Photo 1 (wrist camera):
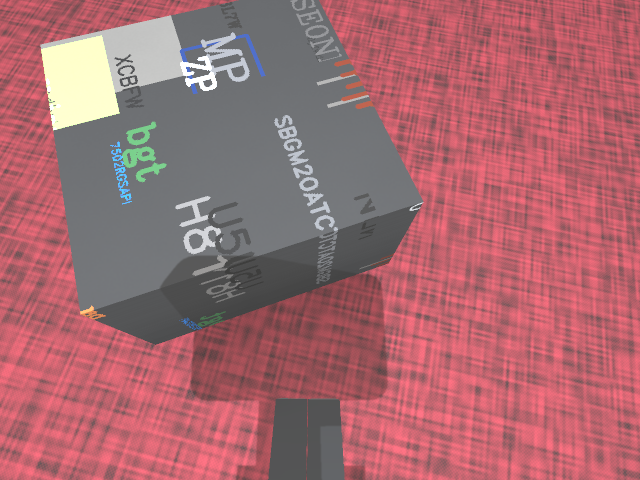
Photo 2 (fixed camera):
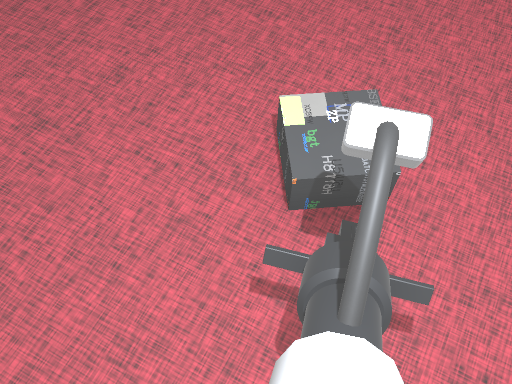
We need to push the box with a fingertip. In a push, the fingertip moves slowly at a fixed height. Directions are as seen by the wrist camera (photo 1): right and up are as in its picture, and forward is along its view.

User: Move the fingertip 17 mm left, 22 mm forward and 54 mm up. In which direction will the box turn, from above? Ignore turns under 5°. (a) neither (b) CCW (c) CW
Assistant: a

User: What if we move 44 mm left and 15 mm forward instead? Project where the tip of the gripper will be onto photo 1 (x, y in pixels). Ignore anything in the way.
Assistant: (172, 399)

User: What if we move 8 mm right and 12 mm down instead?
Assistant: (334, 460)

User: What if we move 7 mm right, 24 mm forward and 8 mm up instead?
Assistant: (330, 366)
